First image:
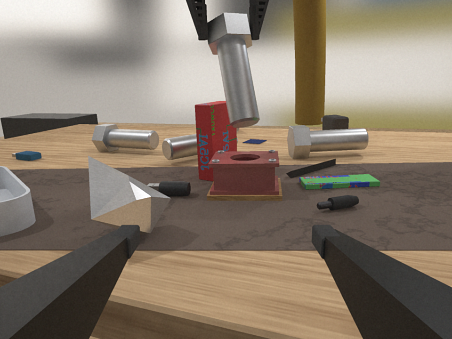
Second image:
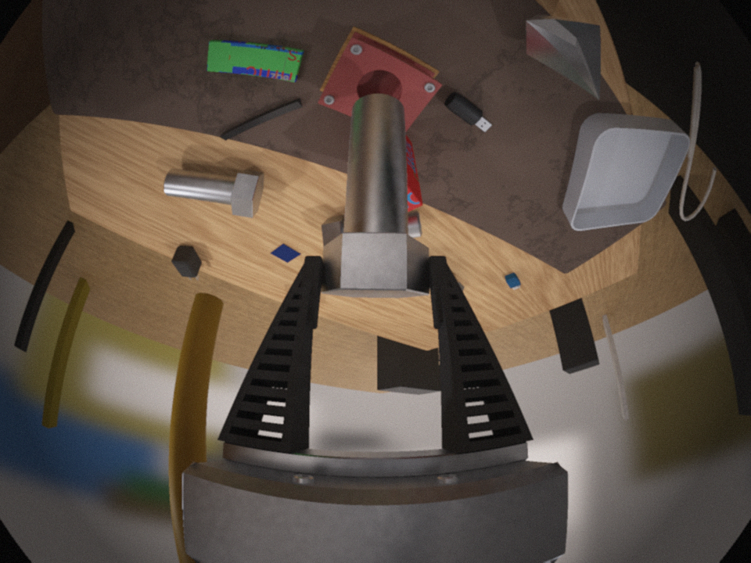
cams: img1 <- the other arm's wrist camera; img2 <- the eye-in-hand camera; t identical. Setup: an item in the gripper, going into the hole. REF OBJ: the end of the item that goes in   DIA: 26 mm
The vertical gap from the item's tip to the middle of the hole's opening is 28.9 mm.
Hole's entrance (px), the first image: (245, 157)
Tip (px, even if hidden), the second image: (378, 108)
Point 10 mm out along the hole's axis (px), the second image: (379, 95)
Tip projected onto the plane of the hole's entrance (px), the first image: (246, 157)
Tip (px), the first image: (245, 124)
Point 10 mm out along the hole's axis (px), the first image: (244, 146)
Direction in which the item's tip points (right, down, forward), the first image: [0.17, 0.98, -0.12]
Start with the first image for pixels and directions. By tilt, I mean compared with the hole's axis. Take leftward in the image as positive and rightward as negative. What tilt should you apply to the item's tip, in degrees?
8.8°
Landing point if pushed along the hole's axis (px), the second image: (377, 90)
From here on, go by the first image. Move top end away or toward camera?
toward
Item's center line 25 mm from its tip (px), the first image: (240, 96)
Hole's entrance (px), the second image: (379, 90)
